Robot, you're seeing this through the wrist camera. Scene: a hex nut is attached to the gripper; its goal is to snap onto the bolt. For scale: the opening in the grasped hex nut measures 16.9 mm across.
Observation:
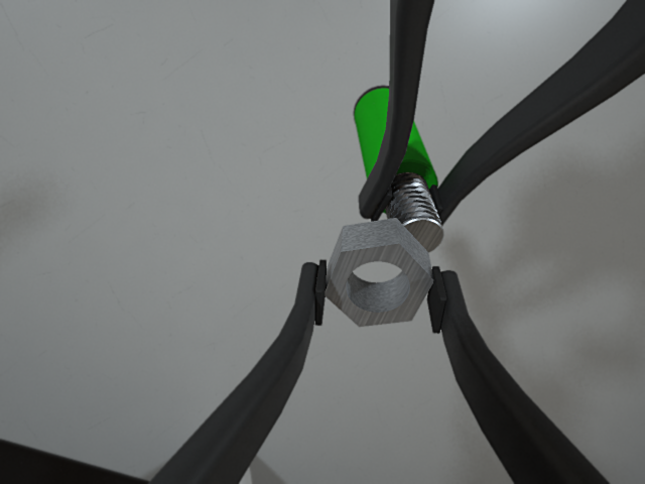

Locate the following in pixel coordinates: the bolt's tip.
(418, 238)
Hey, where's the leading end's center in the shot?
(376, 259)
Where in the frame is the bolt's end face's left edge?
(395, 244)
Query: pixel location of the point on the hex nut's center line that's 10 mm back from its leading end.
(377, 279)
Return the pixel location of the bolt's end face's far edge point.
(422, 255)
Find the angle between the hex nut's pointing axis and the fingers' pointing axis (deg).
0.0°
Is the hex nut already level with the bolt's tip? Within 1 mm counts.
no
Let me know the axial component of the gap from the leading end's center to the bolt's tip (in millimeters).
8.0 mm
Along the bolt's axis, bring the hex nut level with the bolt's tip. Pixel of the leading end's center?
(373, 240)
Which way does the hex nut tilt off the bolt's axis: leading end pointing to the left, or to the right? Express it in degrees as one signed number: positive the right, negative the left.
+4.0
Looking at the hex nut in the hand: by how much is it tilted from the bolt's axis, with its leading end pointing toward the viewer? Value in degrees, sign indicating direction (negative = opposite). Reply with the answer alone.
-10.9
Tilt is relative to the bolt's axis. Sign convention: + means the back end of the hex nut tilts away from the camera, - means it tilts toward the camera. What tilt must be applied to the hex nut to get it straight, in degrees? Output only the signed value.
+10.9
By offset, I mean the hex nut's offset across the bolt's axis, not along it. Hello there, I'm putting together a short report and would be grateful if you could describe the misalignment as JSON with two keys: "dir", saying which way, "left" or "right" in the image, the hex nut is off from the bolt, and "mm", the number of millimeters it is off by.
{"dir": "left", "mm": 13.4}
